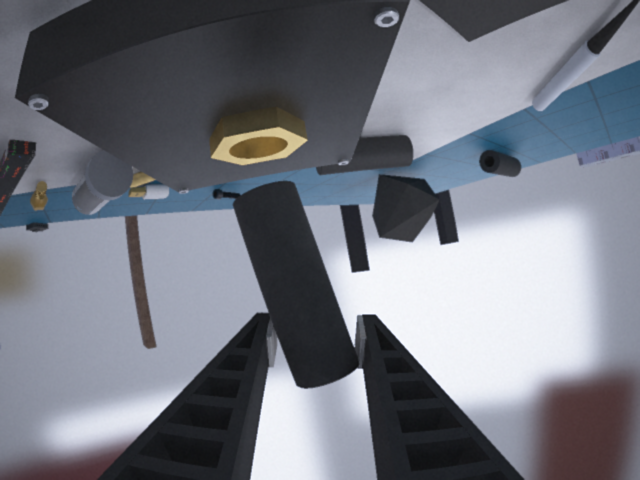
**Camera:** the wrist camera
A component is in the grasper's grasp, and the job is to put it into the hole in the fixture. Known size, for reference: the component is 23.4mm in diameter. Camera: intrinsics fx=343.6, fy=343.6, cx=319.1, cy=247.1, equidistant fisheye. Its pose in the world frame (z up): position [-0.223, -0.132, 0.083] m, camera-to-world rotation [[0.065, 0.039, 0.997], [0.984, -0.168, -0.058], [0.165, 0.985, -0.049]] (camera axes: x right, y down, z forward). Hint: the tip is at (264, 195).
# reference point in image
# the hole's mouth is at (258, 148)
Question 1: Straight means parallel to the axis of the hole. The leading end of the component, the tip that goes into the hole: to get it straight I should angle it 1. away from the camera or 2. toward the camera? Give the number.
2

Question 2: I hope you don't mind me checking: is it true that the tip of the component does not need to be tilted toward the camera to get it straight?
No

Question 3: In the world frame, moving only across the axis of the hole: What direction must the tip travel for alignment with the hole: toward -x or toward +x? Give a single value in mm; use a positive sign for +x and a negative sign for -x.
10

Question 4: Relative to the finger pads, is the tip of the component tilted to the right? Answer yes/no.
No

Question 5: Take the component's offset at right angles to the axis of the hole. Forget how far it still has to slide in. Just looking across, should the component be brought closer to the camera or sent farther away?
farther away

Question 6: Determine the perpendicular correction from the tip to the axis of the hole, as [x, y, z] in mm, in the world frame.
[10.0, -1.6, 0.0]

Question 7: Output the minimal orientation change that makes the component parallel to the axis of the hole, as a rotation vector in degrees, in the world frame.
[11, 2, 0]

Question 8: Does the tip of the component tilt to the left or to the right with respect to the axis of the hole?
Left

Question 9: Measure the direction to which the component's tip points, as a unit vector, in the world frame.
[0.04, -0.18, -0.98]
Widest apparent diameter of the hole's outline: 59 px
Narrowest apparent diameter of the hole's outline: 21 px
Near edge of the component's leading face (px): (262, 185)
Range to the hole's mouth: 13.9 cm
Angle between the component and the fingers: 64.1°
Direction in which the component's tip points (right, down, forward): [-0.34, -0.94, 0.10]
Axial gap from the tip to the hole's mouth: 22 mm
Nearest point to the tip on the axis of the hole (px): (265, 201)
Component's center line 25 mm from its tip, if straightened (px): (274, 265)
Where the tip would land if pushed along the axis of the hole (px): (256, 138)
